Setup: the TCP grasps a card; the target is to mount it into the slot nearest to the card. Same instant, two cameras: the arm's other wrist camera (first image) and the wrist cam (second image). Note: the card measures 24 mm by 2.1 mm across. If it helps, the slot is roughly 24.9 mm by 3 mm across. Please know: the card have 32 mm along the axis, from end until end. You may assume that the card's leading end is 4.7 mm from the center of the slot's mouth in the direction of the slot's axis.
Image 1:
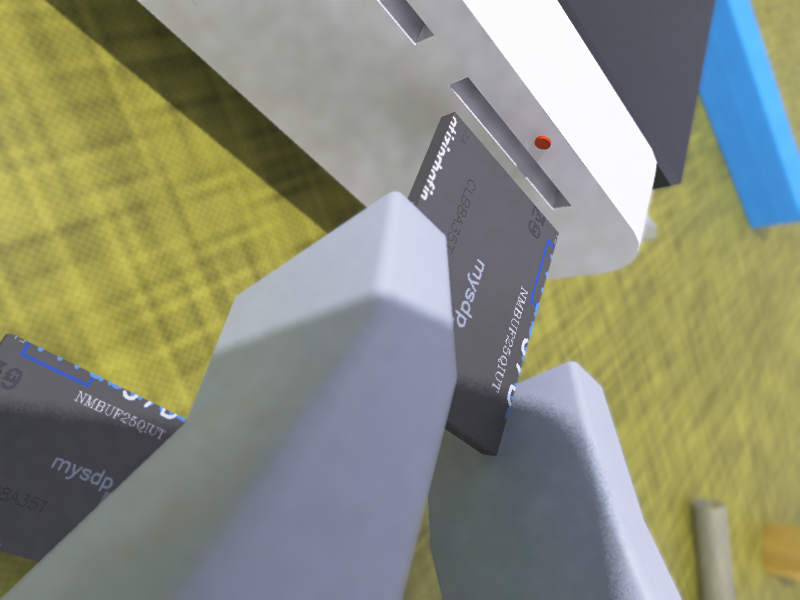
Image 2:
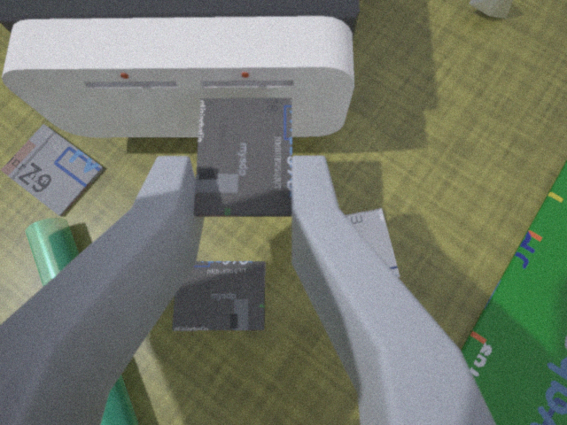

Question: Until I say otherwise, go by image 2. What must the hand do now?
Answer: It's lined up and straight, so guide it straight in.
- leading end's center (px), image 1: (504, 178)
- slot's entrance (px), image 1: (514, 150)
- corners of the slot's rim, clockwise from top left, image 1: (448, 85), (468, 77), (571, 205), (552, 209)
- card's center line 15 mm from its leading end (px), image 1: (471, 277)
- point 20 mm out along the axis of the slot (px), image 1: (470, 279)
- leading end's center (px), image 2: (246, 99)
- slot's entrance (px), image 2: (247, 83)
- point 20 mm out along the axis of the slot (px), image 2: (245, 152)
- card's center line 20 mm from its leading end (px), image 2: (244, 170)
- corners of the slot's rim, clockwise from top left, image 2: (199, 81), (293, 80), (293, 86), (202, 87)
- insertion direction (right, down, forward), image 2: [0.00, -0.97, 0.25]
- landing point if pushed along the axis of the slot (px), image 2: (247, 83)
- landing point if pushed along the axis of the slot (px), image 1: (514, 150)
